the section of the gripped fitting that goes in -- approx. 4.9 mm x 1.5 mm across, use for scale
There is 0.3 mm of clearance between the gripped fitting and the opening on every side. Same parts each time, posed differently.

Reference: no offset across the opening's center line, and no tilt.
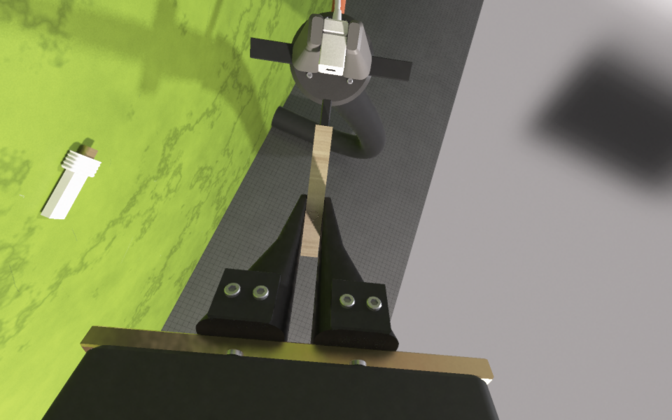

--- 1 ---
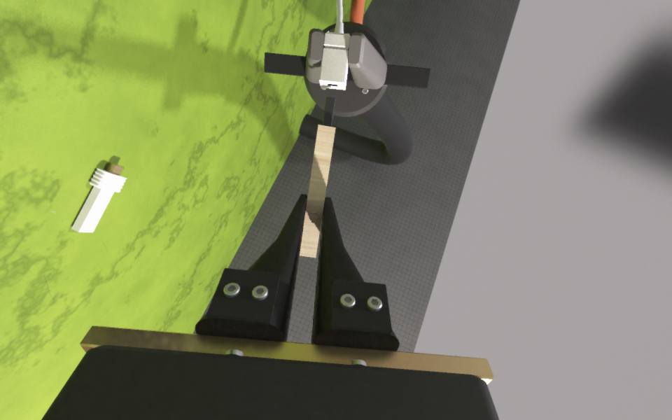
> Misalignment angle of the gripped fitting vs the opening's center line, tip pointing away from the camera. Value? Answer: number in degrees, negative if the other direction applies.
-6

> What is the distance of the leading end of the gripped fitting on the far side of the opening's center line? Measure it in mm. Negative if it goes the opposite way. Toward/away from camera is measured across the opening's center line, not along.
0.0

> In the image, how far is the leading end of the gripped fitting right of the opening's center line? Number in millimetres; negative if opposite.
0.0

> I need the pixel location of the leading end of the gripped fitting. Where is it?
(331, 97)

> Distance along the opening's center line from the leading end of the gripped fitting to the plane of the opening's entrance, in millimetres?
6.2 mm

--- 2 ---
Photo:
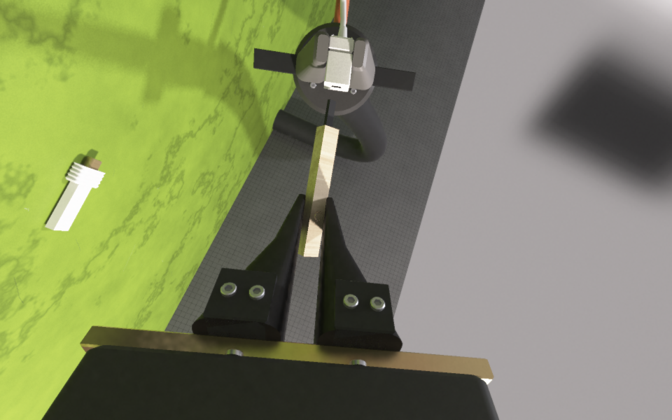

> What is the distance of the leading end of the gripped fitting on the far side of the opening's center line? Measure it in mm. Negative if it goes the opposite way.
-0.1

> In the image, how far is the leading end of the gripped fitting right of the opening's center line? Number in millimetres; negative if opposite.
-1.1

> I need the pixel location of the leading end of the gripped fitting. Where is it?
(332, 100)

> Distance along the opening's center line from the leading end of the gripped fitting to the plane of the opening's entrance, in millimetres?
7.2 mm

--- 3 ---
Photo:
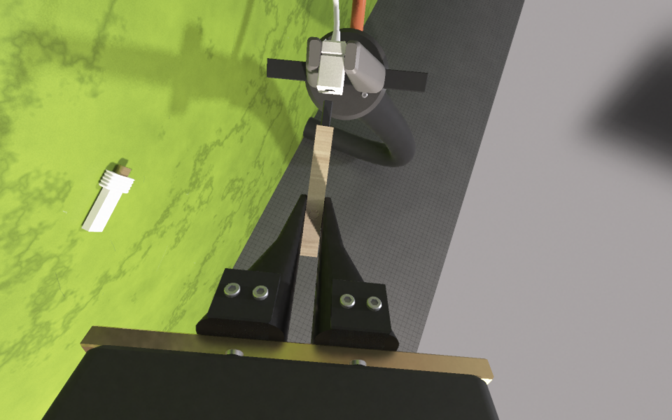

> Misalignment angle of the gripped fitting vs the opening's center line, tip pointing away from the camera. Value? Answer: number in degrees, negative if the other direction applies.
1

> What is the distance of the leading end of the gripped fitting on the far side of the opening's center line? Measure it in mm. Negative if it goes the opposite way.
0.2

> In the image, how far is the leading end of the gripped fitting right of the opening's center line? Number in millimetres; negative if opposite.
-0.1

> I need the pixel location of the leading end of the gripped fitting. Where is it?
(328, 100)

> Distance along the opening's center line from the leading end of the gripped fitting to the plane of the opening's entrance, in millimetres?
5.4 mm

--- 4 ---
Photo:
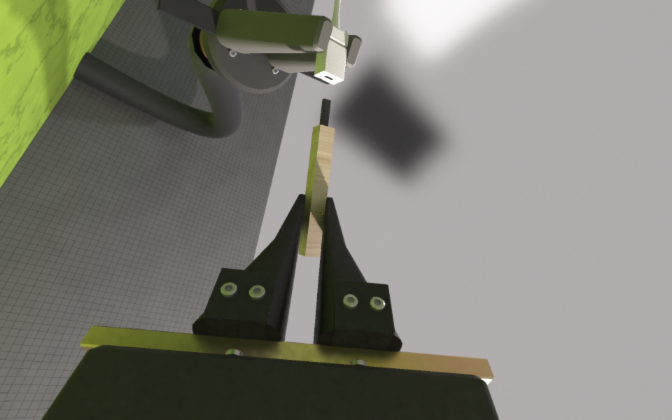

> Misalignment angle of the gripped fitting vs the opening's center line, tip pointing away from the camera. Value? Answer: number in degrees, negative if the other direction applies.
0

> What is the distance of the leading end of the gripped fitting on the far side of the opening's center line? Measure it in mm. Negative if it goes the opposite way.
2.4

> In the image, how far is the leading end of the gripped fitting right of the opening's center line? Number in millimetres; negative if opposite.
0.5

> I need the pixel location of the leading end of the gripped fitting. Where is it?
(327, 99)

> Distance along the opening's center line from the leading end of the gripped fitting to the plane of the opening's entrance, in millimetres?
10.0 mm

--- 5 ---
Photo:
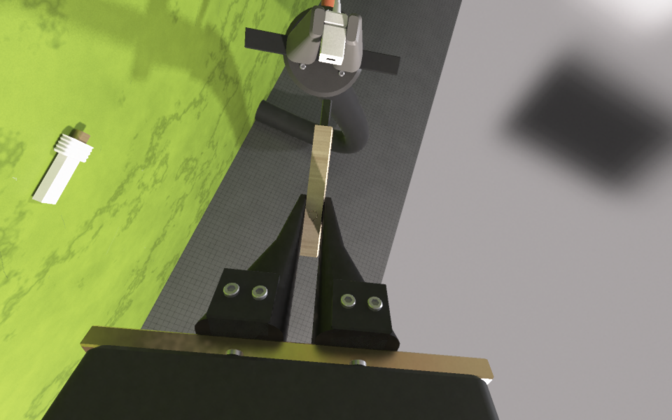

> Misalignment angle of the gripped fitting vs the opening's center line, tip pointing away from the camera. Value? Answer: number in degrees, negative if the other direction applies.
0

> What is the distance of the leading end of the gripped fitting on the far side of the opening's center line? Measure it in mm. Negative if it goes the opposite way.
-10.7

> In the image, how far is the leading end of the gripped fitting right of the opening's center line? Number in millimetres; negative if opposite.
0.6

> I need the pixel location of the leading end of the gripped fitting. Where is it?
(327, 99)

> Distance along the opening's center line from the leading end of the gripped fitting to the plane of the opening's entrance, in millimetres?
25.6 mm
